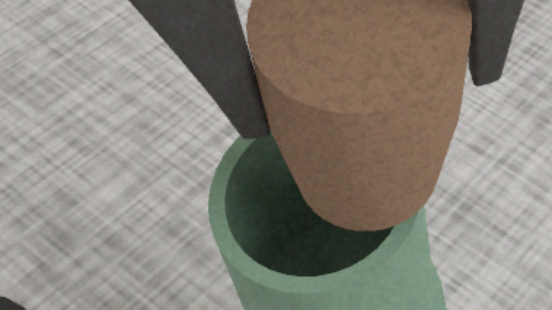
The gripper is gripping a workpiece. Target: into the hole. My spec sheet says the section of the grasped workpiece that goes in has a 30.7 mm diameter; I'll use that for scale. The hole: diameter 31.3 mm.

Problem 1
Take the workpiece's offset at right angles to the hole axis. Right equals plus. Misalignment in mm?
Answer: 9.7 mm
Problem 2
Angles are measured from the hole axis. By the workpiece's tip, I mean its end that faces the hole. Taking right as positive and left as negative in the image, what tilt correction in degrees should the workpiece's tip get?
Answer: 3.8°
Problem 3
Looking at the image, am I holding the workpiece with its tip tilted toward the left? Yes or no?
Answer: Yes
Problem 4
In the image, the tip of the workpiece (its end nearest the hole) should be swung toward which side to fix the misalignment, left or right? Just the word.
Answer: right
